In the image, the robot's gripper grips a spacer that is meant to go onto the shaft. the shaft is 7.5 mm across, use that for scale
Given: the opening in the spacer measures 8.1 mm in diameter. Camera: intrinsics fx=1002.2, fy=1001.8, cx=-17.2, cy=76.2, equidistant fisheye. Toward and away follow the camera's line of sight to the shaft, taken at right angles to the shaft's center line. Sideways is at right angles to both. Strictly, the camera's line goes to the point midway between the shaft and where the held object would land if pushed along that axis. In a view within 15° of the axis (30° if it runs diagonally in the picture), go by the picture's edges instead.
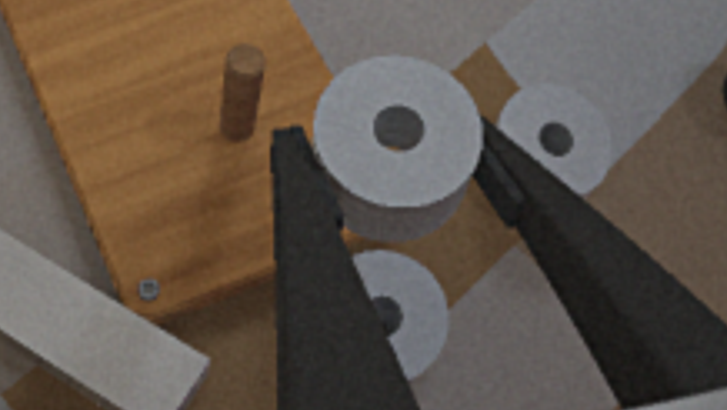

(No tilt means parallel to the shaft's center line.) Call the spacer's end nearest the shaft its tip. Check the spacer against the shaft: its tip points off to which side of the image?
Right
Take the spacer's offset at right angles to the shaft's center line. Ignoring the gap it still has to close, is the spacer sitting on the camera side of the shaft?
Yes
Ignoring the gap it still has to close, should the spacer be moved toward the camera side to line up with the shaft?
No
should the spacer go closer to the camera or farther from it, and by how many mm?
farther from the camera, 20 mm
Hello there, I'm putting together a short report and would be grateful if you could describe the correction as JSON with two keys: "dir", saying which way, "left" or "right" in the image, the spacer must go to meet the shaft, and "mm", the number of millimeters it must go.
{"dir": "left", "mm": 29}
